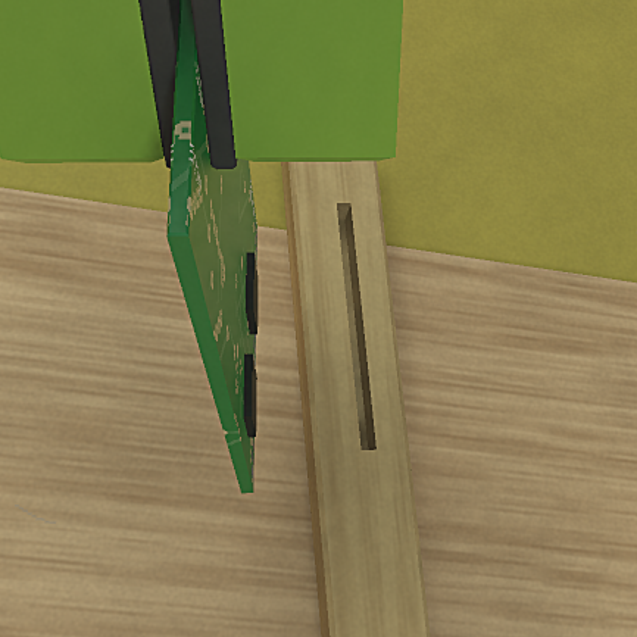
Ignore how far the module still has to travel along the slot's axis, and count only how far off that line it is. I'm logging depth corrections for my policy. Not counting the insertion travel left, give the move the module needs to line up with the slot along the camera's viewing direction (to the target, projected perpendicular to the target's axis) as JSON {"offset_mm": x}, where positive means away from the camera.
{"offset_mm": 15.1}

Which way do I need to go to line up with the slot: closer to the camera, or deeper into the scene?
Deeper into the scene.

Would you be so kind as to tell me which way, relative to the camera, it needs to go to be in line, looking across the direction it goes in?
Away from the camera

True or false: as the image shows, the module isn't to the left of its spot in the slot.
False

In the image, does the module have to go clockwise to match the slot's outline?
No.

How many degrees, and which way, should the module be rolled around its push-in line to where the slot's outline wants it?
5° counterclockwise.

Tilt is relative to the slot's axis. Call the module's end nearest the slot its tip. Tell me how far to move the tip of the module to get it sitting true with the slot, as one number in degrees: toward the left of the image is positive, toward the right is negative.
10°

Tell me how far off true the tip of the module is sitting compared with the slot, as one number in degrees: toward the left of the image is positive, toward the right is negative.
-10°

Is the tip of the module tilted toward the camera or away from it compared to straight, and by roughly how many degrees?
Toward the camera, 4°

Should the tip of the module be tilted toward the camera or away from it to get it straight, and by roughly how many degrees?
Away from the camera, 4°

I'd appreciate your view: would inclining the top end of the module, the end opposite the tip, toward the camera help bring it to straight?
Yes
